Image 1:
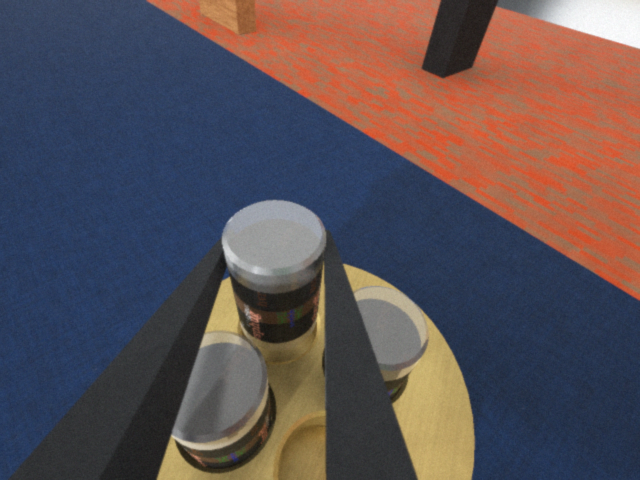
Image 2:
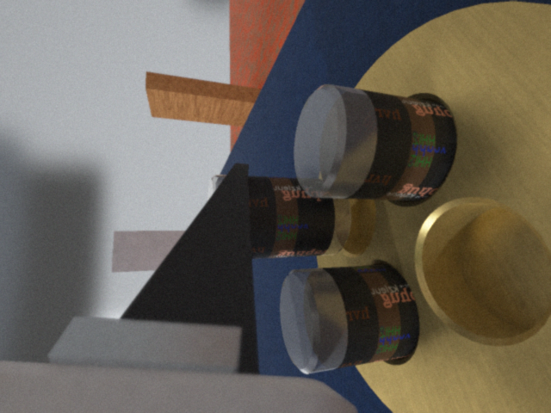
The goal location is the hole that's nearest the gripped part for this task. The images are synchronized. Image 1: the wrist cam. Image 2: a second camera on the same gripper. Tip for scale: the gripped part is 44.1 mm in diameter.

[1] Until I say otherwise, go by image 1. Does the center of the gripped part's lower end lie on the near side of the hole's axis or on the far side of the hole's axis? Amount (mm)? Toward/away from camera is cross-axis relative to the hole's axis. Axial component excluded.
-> 1.2 mm to the near side
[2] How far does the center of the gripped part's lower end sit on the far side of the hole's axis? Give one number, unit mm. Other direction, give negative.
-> -1.2
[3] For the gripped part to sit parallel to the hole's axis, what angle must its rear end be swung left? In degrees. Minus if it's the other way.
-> -1
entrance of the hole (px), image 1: (279,324)
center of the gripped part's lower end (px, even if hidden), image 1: (279,315)
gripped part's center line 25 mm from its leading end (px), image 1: (277,291)
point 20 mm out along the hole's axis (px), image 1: (279,306)
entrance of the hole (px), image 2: (349,215)
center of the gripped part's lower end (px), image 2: (332,216)
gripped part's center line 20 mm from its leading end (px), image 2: (301,217)
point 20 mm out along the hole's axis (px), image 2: (319,215)
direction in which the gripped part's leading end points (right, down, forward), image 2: [0.95, 0.00, 0.31]
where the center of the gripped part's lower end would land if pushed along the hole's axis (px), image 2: (350,217)
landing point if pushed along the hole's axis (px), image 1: (279,325)
